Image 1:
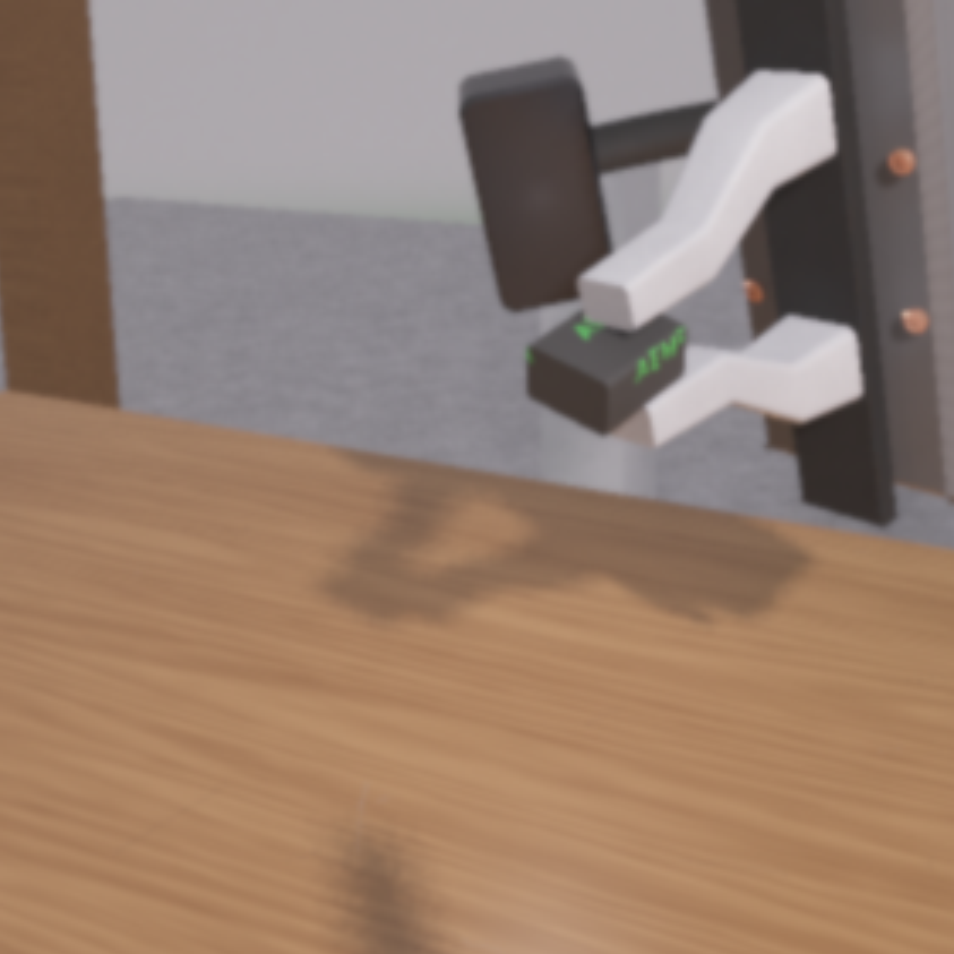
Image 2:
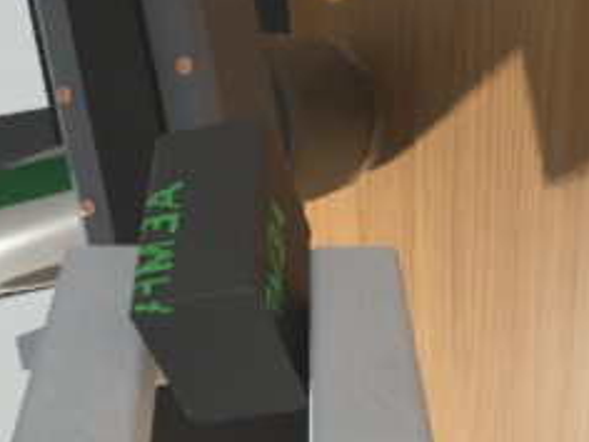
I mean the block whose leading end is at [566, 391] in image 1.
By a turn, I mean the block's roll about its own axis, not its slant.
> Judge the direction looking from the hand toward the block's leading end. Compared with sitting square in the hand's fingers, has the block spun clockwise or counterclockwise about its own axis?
counterclockwise
